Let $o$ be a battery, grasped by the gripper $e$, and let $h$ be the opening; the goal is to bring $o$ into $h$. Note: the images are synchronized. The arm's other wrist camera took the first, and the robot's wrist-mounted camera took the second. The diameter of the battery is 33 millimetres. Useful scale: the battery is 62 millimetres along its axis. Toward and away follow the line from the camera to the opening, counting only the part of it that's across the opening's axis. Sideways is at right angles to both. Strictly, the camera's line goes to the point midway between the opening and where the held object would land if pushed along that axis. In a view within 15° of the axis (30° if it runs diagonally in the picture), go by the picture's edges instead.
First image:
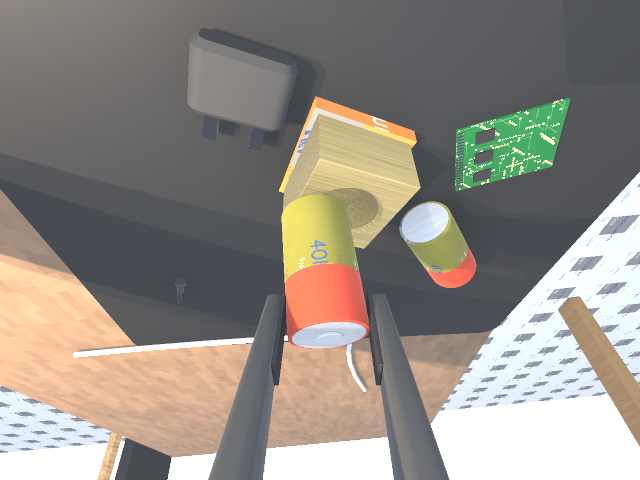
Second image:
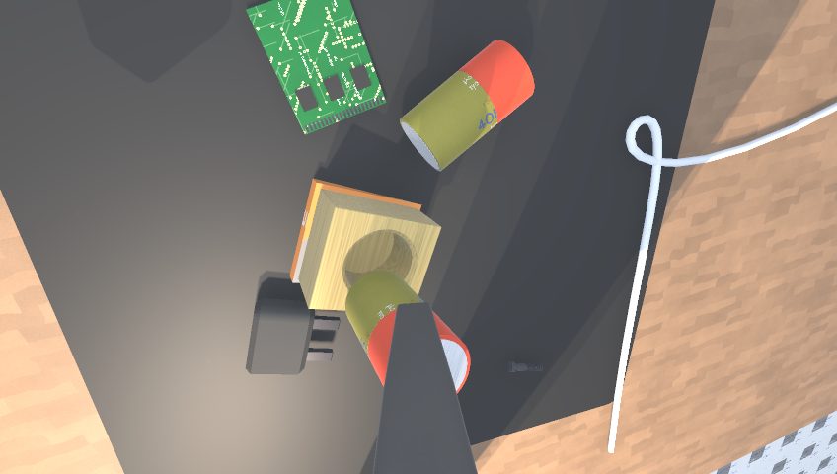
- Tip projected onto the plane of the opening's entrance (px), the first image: x=314, y=207

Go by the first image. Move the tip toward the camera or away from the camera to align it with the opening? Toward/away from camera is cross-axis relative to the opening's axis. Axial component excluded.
Away
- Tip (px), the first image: x=314, y=216
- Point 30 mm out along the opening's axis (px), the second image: x=404, y=296
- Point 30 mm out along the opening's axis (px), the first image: x=348, y=263
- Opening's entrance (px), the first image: x=345, y=213
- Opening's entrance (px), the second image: x=381, y=266
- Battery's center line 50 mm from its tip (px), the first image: x=326, y=310

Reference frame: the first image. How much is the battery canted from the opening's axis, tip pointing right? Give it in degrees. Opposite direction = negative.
-4.9
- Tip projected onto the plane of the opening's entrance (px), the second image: x=374, y=295
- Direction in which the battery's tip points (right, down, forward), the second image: [-0.41, -0.30, 0.86]
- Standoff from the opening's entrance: 5.4 mm
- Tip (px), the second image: x=377, y=301
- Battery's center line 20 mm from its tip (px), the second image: x=391, y=320

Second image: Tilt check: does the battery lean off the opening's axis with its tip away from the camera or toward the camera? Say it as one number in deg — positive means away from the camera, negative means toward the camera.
+4.5
